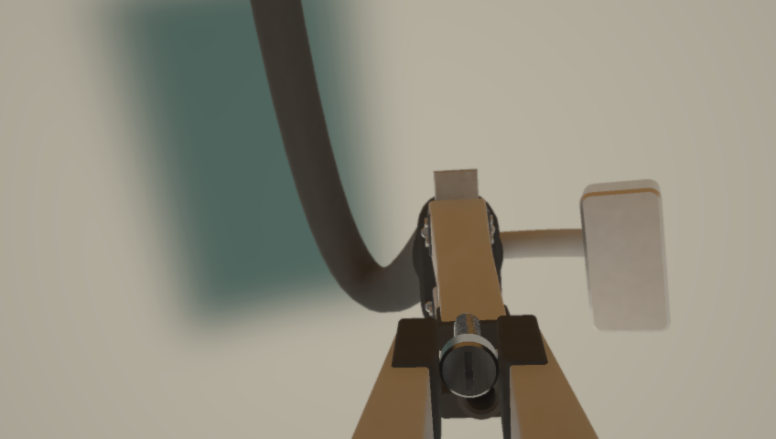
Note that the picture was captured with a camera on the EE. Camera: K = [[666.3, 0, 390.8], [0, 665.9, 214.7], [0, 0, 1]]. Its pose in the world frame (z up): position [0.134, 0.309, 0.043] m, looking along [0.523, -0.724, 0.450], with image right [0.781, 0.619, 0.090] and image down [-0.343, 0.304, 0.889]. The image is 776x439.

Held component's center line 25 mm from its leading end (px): (468, 368)
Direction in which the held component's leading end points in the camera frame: [0.10, -0.18, 0.98]
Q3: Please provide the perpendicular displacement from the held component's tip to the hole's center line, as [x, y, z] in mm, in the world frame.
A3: [-2.2, 6.2, 17.4]
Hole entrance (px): (481, 397)
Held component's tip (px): (466, 324)
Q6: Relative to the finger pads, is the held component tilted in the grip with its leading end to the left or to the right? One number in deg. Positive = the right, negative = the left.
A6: 0
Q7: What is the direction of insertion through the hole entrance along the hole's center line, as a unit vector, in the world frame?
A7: [0.61, -0.72, 0.33]
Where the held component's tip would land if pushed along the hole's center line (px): (466, 321)
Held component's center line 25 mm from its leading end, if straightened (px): (472, 363)
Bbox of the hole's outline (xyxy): [465, 382, 496, 411]
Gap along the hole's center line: 2.4 mm
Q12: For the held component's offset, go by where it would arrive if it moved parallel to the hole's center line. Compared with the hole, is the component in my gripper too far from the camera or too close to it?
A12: It's too close to the camera.
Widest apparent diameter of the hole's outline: 31 px
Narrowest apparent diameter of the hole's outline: 29 px
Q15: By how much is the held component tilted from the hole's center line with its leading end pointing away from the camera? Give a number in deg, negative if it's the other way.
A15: -2
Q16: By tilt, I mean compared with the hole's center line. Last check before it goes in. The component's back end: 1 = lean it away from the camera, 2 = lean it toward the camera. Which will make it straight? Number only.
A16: 2
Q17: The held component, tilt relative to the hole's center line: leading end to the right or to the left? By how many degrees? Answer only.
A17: Right, 2°
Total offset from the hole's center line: 18.6 mm
